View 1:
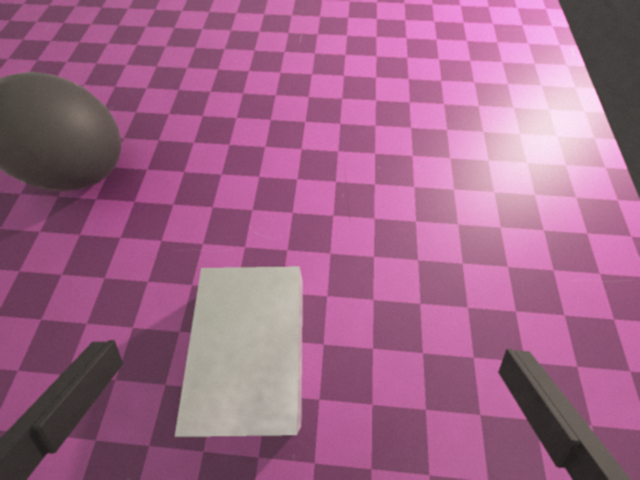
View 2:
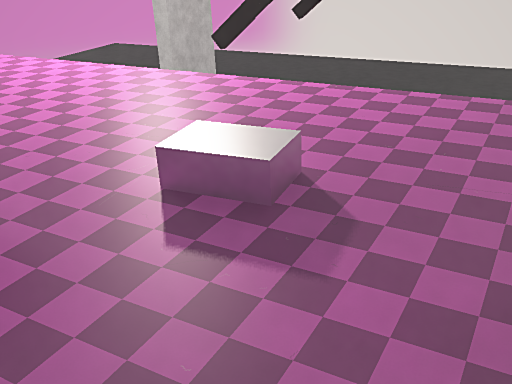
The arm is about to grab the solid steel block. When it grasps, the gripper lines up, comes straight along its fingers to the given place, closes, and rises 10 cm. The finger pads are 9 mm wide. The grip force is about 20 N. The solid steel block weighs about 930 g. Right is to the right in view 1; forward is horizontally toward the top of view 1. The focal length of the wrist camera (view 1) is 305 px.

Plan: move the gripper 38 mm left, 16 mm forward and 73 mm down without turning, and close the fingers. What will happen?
It's held firmly, and lifts cleanly.

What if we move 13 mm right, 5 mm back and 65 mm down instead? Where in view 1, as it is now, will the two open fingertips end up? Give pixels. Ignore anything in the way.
(226, 374) and (457, 379)

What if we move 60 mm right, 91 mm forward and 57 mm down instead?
(325, 193) and (514, 195)
